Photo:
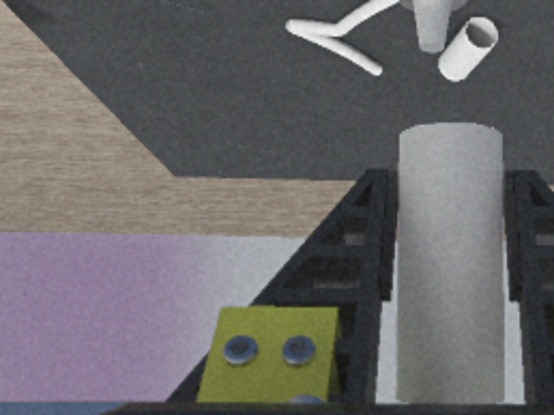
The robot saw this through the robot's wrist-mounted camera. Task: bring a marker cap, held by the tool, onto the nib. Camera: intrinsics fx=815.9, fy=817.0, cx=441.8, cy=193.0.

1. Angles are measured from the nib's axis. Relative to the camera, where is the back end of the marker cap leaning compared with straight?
Away from the camera
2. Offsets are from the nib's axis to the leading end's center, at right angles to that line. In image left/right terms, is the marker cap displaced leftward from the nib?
No
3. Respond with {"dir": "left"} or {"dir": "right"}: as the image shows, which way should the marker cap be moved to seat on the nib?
{"dir": "left"}
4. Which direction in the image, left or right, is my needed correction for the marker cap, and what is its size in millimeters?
Left, 3.7 mm
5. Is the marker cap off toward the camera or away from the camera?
toward the camera
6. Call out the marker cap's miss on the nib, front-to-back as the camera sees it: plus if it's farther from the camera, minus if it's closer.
-3.2 mm
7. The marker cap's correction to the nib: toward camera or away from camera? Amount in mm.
Away from camera, 3.2 mm.
